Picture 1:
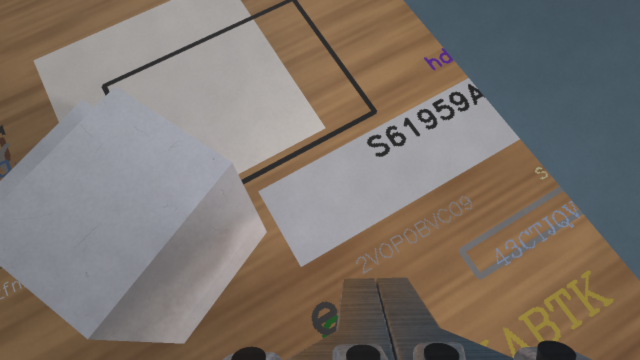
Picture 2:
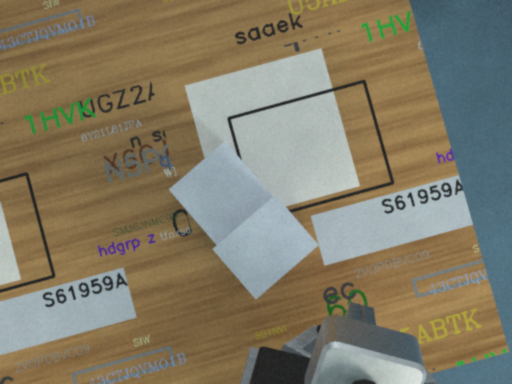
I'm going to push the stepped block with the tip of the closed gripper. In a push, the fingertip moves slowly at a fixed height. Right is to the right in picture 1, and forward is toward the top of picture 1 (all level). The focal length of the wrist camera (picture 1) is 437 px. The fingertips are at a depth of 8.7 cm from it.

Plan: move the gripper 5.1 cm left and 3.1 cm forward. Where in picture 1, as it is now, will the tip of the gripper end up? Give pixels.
[143, 171]

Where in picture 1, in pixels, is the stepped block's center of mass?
[137, 220]

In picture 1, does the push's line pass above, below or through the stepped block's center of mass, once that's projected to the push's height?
Above it

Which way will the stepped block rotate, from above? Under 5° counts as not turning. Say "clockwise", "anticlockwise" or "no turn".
anticlockwise
